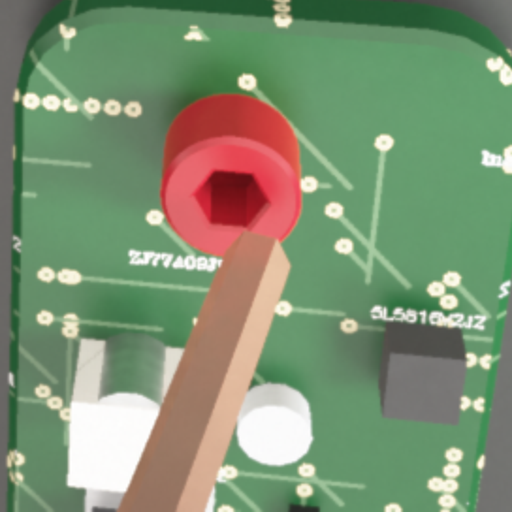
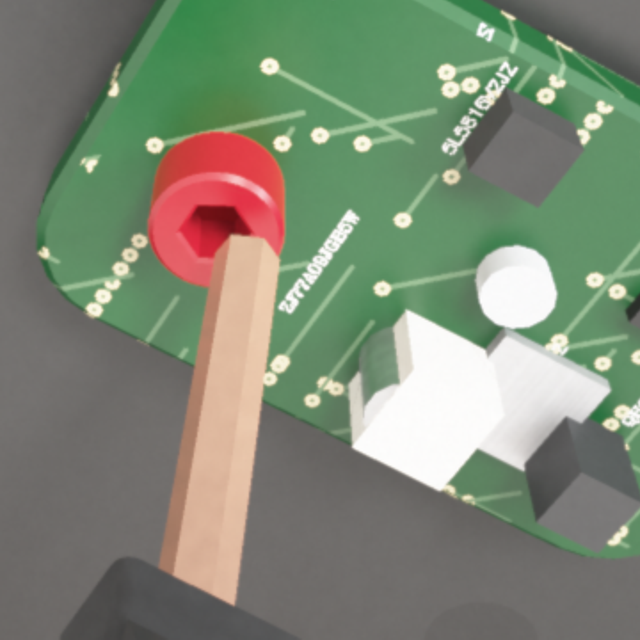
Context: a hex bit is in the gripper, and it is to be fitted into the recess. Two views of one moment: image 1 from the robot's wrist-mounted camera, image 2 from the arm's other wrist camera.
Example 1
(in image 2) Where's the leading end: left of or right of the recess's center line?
right
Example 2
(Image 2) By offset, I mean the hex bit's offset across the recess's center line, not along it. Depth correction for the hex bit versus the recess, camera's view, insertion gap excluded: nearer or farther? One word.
farther
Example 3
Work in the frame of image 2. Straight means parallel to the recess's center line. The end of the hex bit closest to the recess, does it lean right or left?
It leans right.
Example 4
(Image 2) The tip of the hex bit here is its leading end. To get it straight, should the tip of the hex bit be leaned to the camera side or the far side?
Lean it 12° to the far side.
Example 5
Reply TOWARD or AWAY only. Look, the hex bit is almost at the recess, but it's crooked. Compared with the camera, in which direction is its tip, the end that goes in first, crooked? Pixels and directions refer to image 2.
TOWARD
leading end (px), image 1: (258, 255)
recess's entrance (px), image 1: (230, 201)
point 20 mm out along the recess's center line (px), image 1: (227, 398)
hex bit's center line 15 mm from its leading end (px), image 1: (202, 403)
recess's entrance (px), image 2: (215, 234)
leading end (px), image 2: (247, 253)
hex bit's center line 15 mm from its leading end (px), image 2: (219, 433)
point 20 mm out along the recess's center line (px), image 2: (202, 421)
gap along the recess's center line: 4 mm
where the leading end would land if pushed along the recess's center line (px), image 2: (248, 223)
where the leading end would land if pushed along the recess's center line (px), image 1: (258, 223)
